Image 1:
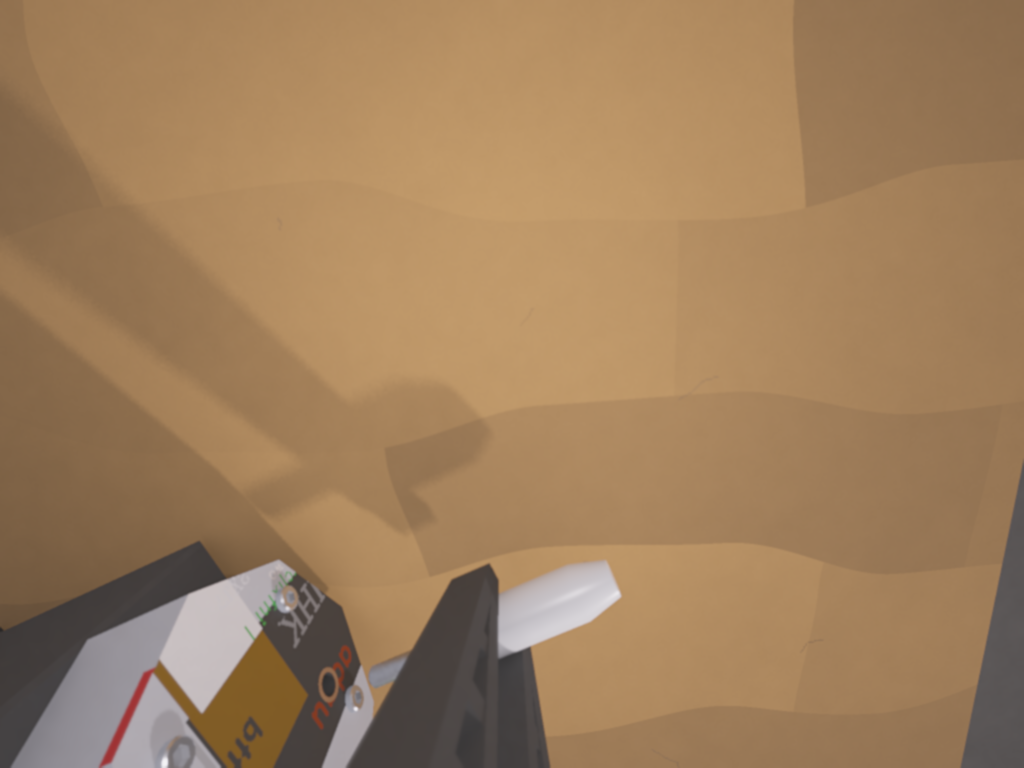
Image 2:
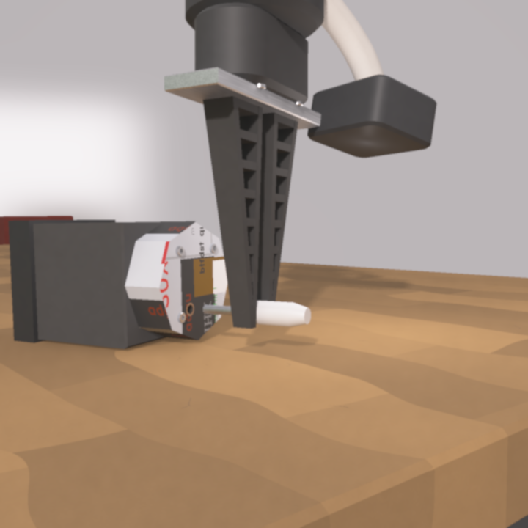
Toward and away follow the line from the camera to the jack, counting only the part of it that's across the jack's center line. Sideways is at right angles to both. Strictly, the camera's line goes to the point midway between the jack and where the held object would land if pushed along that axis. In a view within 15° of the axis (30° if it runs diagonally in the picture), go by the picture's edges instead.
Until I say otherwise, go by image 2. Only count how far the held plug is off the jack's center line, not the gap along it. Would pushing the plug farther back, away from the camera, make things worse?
No
